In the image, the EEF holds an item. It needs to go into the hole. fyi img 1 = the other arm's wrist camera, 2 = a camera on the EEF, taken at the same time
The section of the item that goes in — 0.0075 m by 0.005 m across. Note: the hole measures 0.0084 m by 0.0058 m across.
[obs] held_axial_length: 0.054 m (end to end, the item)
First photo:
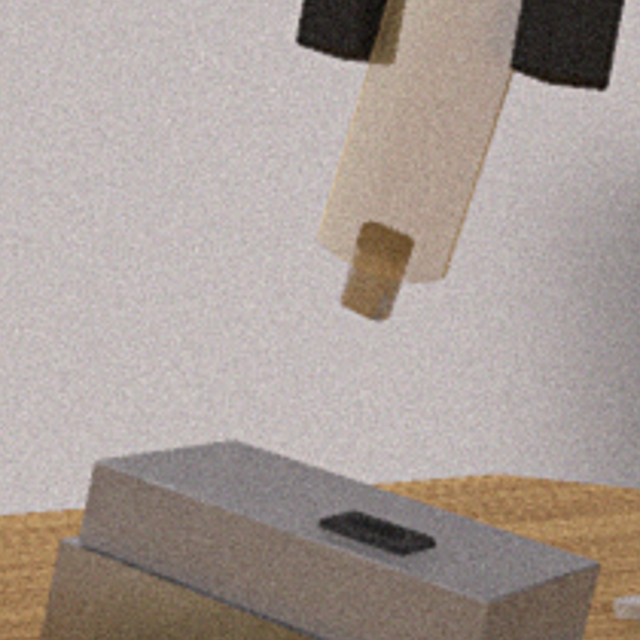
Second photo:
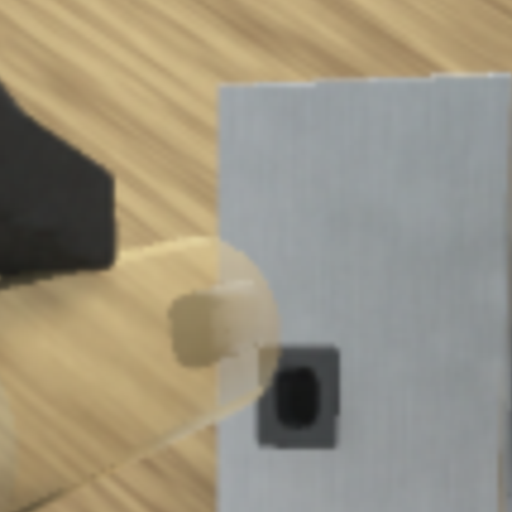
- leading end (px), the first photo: (364, 309)
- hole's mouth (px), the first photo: (378, 528)
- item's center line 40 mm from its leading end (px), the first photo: (449, 41)
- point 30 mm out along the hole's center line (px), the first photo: (425, 322)
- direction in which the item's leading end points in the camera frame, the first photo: [-0.22, 0.87, 0.45]
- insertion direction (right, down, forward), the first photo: [-0.19, 0.96, 0.20]
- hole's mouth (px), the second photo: (296, 397)
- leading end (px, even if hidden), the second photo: (242, 314)
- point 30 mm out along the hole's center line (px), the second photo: (231, 405)
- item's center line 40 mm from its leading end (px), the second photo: (28, 389)
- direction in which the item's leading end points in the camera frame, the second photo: [0.41, -0.28, 0.87]
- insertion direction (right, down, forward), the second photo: [0.24, -0.11, 0.97]
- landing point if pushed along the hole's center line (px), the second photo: (304, 321)
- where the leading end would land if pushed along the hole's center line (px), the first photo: (321, 505)

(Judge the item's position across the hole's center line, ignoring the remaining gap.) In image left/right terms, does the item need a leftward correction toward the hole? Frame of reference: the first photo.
No

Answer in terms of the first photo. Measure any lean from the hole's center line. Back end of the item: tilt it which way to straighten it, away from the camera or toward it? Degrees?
Away from the camera, 14°

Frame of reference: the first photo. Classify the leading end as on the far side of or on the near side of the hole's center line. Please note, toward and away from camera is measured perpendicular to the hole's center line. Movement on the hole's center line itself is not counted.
far side

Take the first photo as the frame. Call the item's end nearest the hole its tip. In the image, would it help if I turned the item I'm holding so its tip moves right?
Yes

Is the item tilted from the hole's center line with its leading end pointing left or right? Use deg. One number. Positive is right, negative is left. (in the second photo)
+11

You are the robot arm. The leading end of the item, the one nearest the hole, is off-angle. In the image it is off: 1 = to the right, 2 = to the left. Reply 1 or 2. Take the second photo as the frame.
1
